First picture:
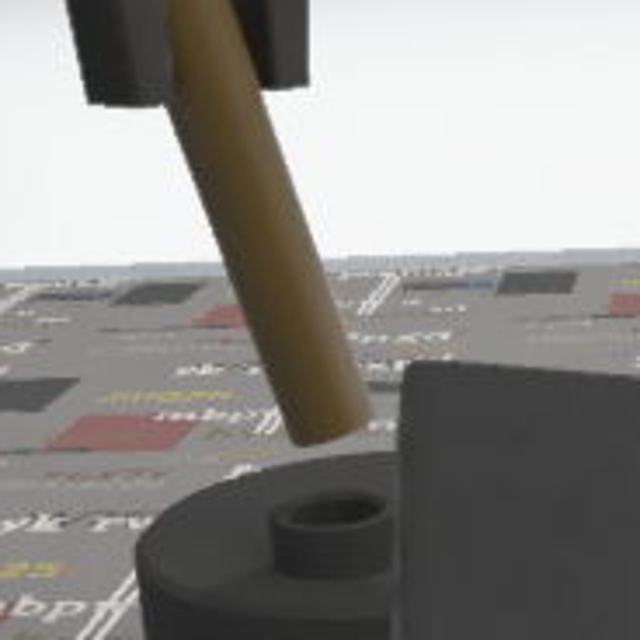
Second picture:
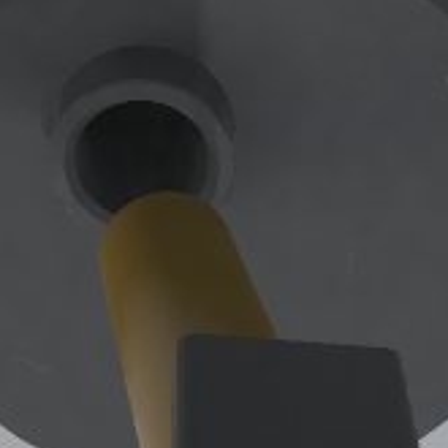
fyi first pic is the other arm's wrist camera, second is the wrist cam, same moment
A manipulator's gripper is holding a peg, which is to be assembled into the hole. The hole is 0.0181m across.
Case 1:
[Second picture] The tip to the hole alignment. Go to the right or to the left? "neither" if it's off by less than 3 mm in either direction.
left
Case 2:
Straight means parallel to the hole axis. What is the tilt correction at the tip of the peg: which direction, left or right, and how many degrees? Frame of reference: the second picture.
Right, 7.5°
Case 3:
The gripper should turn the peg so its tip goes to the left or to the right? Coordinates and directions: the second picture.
So the tip goes to the right.
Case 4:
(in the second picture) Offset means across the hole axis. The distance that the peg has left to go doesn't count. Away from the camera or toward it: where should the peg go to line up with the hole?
Toward it
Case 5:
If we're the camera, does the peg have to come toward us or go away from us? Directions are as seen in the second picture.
toward us
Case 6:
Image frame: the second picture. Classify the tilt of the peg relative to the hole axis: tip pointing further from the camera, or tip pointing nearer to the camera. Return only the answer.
further
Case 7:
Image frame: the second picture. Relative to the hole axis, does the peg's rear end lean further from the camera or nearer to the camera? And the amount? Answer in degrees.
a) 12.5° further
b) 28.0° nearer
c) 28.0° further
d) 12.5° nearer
d
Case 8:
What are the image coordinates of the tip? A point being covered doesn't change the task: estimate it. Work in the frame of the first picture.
[333, 427]
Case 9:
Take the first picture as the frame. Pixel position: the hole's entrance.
[333, 508]
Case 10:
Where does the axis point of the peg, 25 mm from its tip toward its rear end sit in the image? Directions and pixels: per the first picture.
[287, 303]
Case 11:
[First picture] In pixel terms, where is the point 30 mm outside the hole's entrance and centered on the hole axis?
[319, 352]
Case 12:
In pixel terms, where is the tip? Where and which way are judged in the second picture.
[166, 256]
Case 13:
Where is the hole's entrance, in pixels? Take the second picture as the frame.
[142, 166]
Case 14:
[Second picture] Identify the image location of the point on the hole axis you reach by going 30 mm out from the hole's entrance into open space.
[133, 298]
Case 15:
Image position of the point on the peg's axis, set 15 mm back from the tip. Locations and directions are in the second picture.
[182, 302]
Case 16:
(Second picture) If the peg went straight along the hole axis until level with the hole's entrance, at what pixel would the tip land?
[168, 197]
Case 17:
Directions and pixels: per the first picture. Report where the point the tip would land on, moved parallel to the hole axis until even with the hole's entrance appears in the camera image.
[339, 498]
